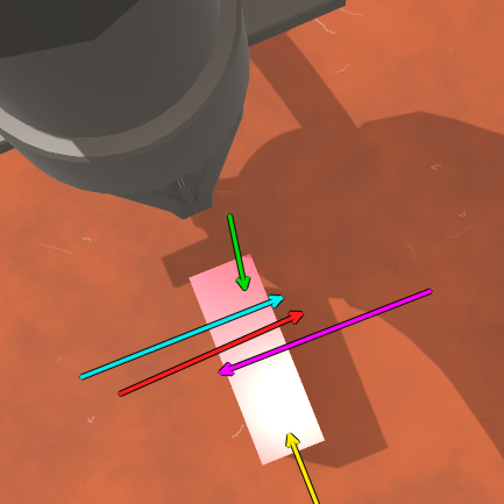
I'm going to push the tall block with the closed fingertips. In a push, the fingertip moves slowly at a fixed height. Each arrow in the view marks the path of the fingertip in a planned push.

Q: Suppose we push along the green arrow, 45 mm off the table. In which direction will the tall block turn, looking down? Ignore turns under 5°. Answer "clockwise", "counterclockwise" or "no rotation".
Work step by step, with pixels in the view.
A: The push goes from (229, 216) to (244, 288).
In the view, it goes mostly down.
The center of mass is at (262, 364).
The push's line passes through the center of mass.
Pushing down, through the center of mass, slides it with almost no turn.
Answer: no rotation
